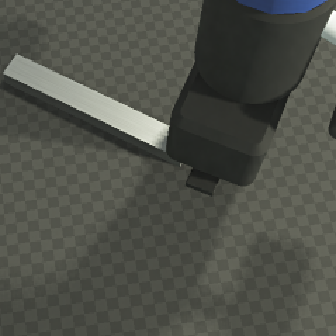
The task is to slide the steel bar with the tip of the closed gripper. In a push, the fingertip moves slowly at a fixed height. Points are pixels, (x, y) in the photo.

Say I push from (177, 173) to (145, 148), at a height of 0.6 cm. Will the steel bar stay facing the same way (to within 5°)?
Yes
